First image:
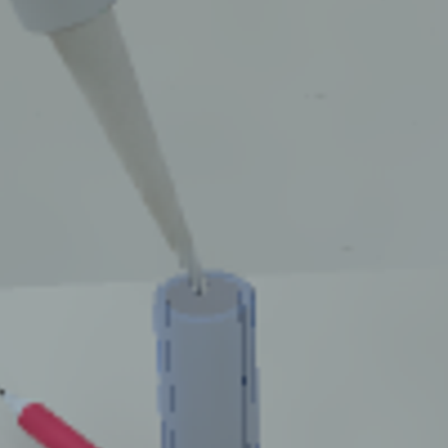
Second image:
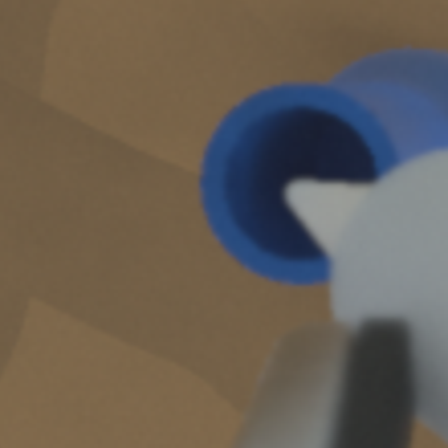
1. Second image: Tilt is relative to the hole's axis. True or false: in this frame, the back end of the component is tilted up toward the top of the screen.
False

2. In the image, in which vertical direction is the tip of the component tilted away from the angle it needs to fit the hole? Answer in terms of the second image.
Up

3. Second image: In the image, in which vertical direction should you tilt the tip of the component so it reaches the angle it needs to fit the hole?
Down

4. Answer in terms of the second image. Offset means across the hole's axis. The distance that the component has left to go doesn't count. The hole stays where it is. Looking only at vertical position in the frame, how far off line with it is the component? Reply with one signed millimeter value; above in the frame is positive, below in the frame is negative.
-1 mm

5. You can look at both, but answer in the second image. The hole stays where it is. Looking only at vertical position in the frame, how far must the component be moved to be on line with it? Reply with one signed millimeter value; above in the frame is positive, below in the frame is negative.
+1 mm

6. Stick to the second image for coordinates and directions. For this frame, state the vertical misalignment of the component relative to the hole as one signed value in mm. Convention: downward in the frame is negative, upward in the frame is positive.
-1 mm

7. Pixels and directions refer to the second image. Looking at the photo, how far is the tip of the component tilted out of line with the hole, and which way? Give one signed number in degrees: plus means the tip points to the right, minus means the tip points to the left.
-18.5°

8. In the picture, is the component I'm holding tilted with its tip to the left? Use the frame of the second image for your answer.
Yes

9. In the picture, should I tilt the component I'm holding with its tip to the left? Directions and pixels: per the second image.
No
